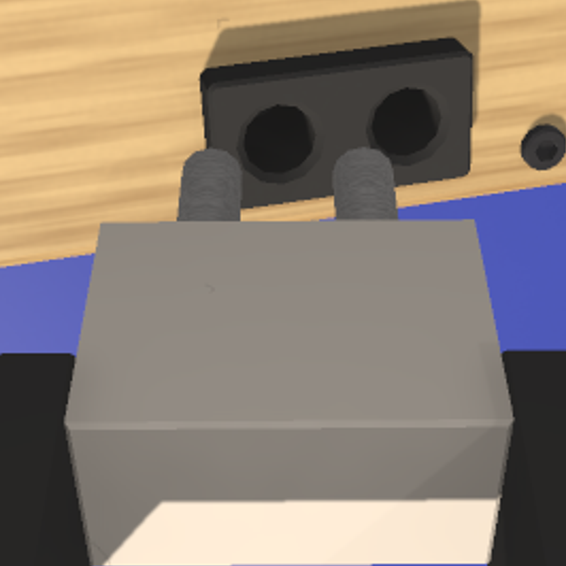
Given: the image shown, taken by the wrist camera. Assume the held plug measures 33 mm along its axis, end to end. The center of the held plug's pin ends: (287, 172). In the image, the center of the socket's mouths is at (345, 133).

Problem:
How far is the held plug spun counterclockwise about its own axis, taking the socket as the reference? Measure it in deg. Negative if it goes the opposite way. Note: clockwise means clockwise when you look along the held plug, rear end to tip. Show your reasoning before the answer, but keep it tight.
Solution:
Across its tip, its midline runs from (183, 173) to (390, 172)
Matched to the socket, that would run from (183, 175) to (391, 170)
So it's rolled about 1° clockwise
Answer: -1
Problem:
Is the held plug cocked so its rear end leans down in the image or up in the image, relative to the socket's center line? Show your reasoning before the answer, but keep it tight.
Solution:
Tip at (287, 172)
30 mm back along its center line: (289, 456)
If it were straight, that would be at (400, 376)
The difference has a component of 77.1 px down in the image
At about 13.62 px/mm, that's 77.1 / 13.62 = 5.7 mm
Its rear end leans asin(5.7 / 30) = 11° that way, so its tip points up in the image
Answer: Down
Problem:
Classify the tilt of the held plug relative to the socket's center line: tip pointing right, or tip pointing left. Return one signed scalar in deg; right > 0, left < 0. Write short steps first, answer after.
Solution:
Tip at (287, 172)
30 mm back along its center line: (289, 456)
If it were straight, that would be at (400, 376)
The difference has a component of 104.7 px left
At about 16.25 px/mm, that's 104.7 / 16.25 = 6.4 mm
Its rear end leans asin(6.4 / 30) = 12° that way, so its tip points right
Answer: +12
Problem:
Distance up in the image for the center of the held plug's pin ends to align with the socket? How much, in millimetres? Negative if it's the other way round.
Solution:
-2.7
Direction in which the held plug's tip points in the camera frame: [-0.01, -0.66, 0.75]
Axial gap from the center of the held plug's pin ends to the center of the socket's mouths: 13.0 mm
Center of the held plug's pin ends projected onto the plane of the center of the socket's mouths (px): (254, 114)
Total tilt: 17 degrees
